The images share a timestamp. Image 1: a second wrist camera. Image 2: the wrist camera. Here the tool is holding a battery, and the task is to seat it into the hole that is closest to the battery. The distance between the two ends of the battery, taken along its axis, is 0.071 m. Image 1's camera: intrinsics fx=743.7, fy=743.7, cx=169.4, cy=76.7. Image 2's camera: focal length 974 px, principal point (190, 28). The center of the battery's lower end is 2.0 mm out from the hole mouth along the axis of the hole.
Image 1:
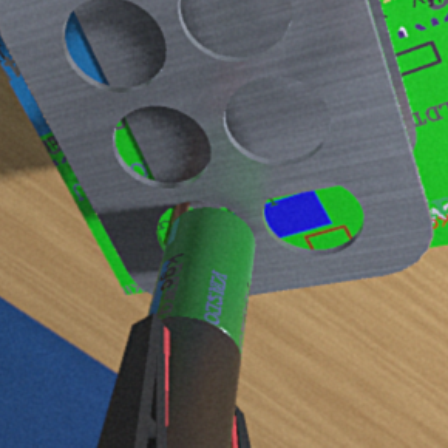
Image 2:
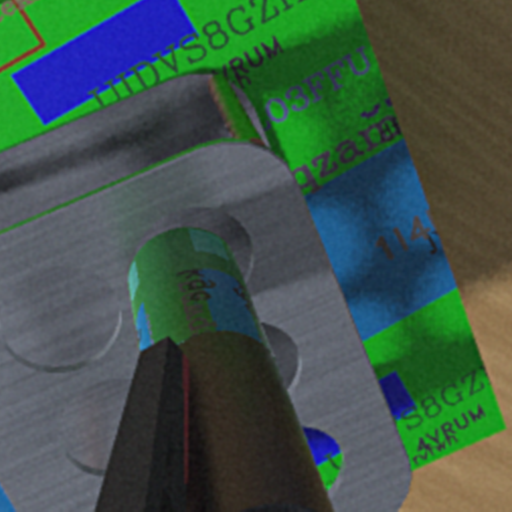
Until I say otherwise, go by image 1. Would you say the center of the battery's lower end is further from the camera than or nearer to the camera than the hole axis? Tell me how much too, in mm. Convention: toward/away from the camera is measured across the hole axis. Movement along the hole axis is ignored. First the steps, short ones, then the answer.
Image 1: tip at (212, 239), hole at (203, 238)
Image 2: tip at (183, 275), hole at (194, 262)
Let g be the gap along the axis, d the offset away from image 1's camera, and s the offset to the right in image 1
s ≈ 2.2 mm
In image 1 it looks 0.0 mm out along the axis: 0.68 g + 0.73 d - 0.01 s = 0.0
In image 2 it looks 1.8 mm out along the axis: 0.52 g - 0.79 d - 0.33 s = 1.8
Solving: g = 2.0 mm, d = -1.9 mm
So: 1.9 mm nearer
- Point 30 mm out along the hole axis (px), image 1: (182, 333)
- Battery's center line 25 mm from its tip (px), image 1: (196, 319)
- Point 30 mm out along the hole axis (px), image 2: (223, 355)
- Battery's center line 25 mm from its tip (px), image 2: (205, 354)
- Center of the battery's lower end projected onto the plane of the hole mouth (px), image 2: (181, 270)
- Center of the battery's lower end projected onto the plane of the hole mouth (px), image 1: (213, 234)
